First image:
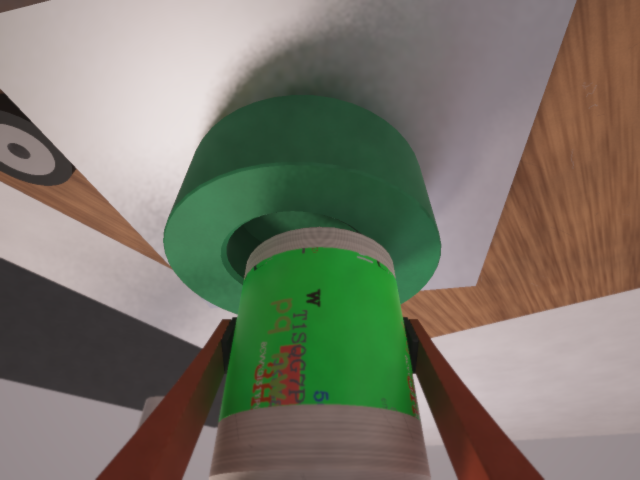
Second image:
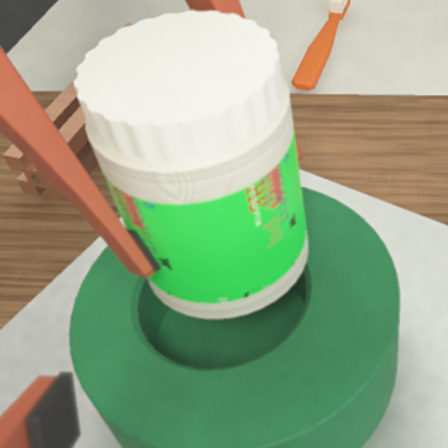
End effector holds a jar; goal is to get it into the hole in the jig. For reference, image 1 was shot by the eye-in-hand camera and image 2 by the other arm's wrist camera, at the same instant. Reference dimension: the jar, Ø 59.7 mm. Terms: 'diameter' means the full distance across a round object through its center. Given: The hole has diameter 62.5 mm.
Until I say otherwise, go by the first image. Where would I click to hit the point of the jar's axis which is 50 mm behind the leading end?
[319, 403]
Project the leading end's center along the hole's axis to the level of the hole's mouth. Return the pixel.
[320, 257]
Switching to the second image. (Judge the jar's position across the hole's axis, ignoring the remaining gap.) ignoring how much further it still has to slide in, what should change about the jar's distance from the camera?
make it closer
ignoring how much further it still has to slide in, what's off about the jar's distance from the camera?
it's too far
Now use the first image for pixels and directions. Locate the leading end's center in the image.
[319, 272]
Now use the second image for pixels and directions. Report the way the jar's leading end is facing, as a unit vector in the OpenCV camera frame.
[0.05, 0.69, 0.72]
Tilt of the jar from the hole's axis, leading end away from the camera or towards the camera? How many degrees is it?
towards, 1°
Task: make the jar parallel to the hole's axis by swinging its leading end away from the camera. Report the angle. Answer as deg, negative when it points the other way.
1
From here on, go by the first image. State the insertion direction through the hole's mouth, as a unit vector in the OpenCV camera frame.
[0.01, -0.78, 0.63]
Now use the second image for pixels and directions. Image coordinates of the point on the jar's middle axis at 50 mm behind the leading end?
[201, 153]
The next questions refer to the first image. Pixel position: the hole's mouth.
[298, 263]
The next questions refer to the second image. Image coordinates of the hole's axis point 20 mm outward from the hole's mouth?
[211, 256]
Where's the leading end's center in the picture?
[228, 255]
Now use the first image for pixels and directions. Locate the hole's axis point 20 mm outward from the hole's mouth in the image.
[295, 304]
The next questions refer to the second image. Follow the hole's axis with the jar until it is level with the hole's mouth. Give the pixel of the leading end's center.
[231, 267]
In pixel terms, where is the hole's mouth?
[221, 290]
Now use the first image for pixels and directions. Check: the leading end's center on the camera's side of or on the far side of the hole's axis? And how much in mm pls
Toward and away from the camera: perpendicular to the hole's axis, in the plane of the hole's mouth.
camera's side, 5.4 mm
